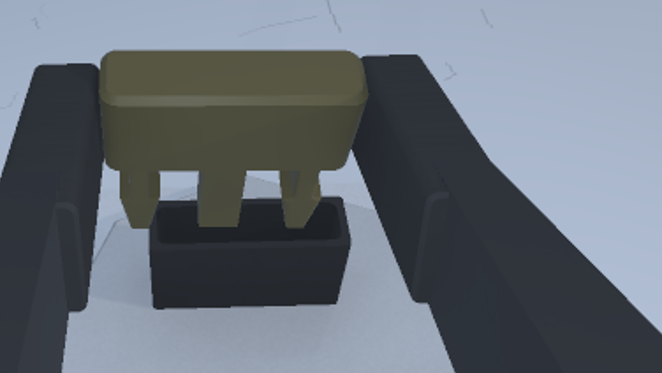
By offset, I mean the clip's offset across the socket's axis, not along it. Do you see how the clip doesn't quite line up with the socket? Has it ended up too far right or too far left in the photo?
It's ended up too far left.

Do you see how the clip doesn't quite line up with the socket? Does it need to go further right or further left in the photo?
It needs to go further right.

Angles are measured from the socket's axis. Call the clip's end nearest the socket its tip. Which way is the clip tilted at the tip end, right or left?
Left

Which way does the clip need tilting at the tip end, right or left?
Right

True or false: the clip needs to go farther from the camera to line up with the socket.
True

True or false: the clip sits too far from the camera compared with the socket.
False

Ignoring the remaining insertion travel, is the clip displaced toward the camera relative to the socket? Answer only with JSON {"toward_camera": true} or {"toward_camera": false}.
{"toward_camera": true}

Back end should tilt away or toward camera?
away

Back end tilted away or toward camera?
toward
